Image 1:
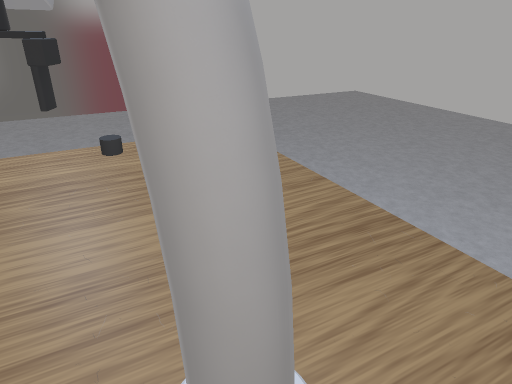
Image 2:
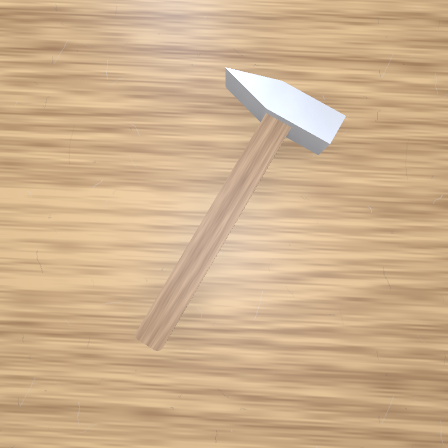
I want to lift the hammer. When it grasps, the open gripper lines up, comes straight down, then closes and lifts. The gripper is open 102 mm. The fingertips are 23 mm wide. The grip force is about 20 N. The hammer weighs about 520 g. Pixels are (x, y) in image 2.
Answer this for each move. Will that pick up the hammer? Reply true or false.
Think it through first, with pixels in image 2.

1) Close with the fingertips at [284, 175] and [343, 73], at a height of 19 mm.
Way in: clear.
The fingers overlap it by 8 mm from their tips.
Width at the pads: 26 mm
Once gripped, the pads press on it head-on.
Weight: about 520 g
Center of mass: [279, 126], 27 mm horizontally from the middle of where it's gripped
The pads can hold that.
Answer: true
